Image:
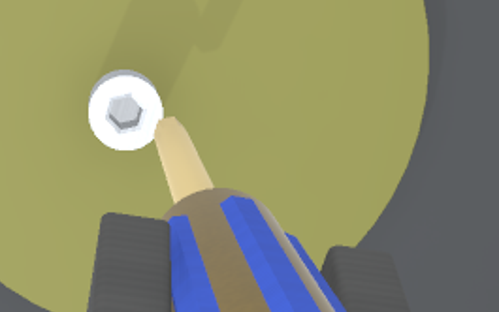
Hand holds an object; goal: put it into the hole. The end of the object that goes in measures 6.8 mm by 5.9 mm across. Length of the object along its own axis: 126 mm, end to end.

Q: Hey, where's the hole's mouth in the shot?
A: [125, 113]
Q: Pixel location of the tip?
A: [168, 131]
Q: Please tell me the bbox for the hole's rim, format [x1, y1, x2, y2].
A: [109, 97, 142, 130]
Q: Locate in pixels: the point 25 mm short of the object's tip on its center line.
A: [179, 159]
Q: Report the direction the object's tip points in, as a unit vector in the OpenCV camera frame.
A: [-0.09, -0.40, 0.91]
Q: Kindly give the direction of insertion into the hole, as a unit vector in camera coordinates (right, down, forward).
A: [-0.09, -0.40, 0.91]
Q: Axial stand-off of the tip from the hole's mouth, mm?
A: Unclear when looking along the axis: probably 0 to 11 mm. A look from the side would help.
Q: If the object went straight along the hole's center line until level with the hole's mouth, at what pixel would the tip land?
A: [168, 131]
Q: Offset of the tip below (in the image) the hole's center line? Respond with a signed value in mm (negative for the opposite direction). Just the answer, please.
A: +3.8
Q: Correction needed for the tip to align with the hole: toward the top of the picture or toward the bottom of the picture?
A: Up
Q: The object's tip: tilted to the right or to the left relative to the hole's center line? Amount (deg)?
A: 0.0°
